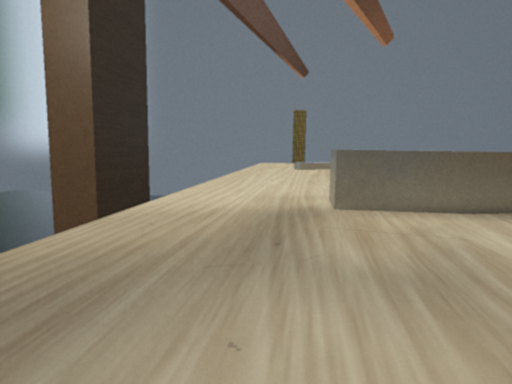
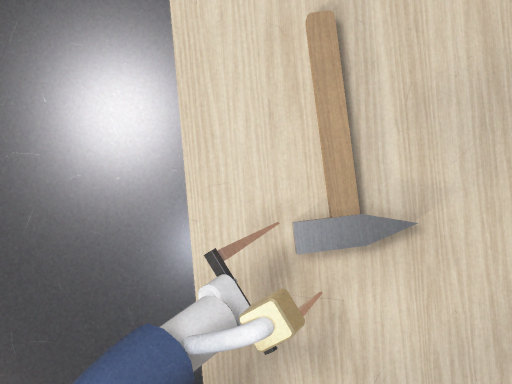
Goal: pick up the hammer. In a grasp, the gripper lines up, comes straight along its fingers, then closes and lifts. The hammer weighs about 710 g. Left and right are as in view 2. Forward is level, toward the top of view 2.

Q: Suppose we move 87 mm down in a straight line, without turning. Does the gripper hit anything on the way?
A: Yes.
